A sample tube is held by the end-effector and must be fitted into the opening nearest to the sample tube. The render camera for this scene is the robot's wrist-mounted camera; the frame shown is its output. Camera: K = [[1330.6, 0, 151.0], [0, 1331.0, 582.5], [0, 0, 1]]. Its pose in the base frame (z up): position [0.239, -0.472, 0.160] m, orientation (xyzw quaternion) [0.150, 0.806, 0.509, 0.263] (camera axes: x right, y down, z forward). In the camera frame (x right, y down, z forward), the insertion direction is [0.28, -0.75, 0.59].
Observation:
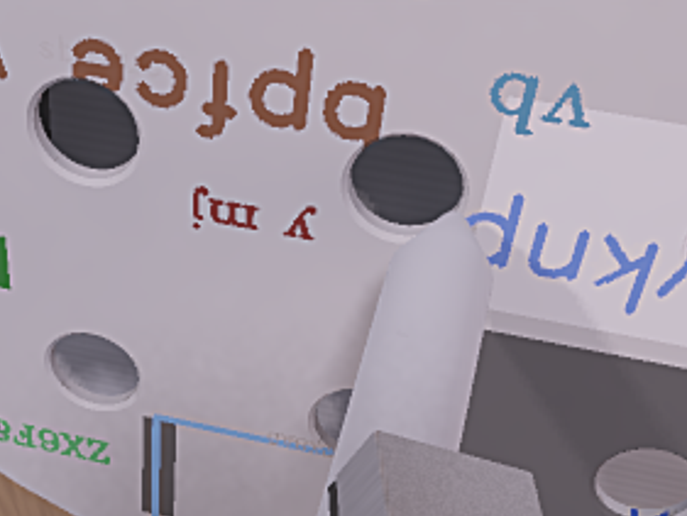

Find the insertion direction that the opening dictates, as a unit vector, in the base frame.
[0.13, 0.26, -0.96]
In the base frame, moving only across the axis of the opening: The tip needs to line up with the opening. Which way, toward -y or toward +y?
-y
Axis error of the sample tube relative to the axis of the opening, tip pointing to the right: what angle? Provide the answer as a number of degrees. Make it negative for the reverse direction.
0
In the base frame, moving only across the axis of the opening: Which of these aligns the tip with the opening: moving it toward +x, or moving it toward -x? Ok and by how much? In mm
+x, 5.2 mm
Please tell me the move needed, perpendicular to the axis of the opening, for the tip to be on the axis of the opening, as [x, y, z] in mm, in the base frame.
[5.2, -2.8, 0.0]
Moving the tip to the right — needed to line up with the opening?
No
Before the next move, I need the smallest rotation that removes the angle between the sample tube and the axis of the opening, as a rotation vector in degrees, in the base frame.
[0, 0, 0]
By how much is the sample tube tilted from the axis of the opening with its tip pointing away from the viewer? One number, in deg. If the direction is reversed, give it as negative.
0
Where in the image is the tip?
(453, 221)
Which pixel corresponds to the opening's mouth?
(404, 190)
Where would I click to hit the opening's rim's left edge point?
(347, 177)
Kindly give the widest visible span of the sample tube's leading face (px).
25 px
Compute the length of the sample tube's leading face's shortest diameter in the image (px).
21 px
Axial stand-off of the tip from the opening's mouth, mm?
3.9 mm
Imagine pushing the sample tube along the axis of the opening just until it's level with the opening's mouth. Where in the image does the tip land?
(458, 200)
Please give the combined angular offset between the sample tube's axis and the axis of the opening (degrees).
0°
